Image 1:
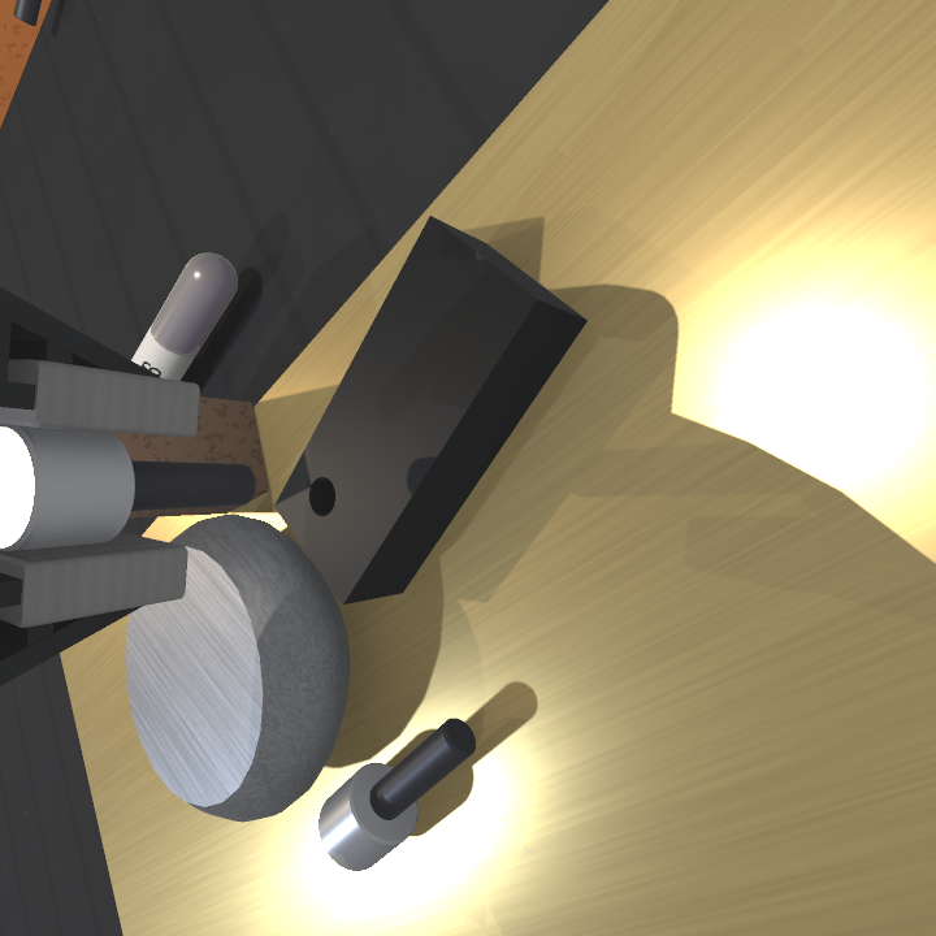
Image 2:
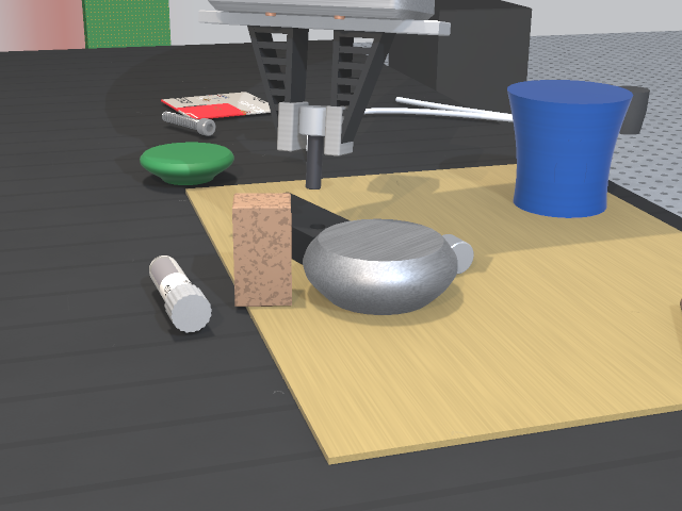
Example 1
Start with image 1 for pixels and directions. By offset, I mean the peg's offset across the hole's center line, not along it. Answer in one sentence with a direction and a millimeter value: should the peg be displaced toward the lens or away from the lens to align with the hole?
It should be displaced 0.8 mm away from the lens.
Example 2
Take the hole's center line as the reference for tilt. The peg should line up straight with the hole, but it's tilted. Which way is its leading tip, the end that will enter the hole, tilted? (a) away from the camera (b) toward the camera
a
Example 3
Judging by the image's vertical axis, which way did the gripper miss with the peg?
Up
